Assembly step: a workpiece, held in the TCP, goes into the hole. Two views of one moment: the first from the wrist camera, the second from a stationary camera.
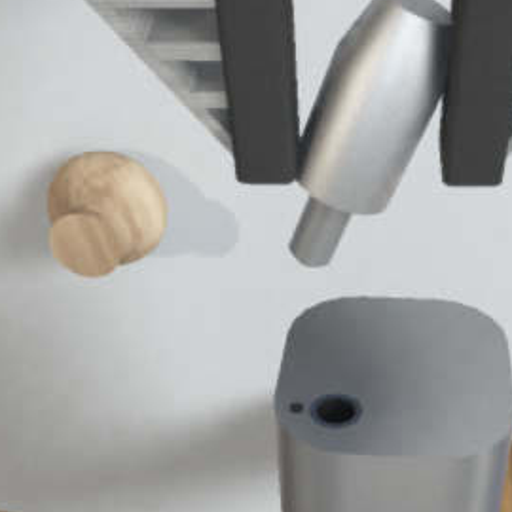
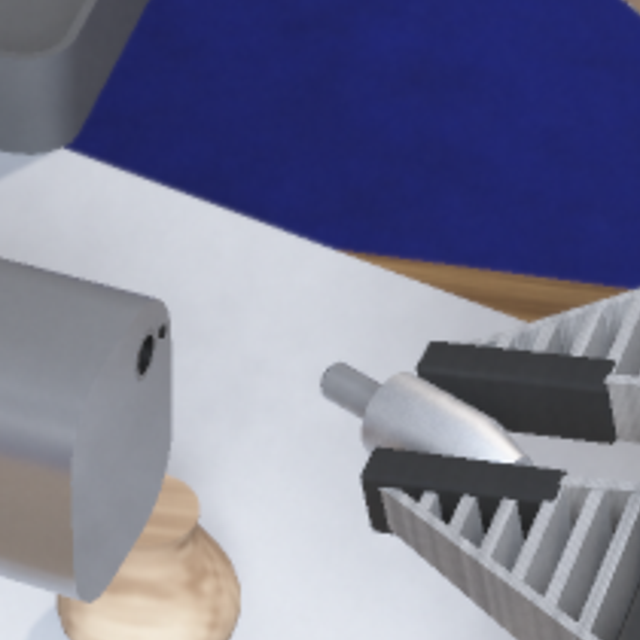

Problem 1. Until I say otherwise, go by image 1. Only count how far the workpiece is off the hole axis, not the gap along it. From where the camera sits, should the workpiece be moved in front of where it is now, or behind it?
behind

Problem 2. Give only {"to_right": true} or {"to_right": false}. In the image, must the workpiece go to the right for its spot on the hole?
{"to_right": true}

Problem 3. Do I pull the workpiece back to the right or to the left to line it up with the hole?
right

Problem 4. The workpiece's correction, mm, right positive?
3.4 mm

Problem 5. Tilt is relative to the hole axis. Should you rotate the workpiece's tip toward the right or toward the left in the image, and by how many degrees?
Toward the right, 22°

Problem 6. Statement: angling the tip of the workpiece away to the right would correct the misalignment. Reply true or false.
true

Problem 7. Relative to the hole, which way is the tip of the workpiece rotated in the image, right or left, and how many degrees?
Left, 22 degrees

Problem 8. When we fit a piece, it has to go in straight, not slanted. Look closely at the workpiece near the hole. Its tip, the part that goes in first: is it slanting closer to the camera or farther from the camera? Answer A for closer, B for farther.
B
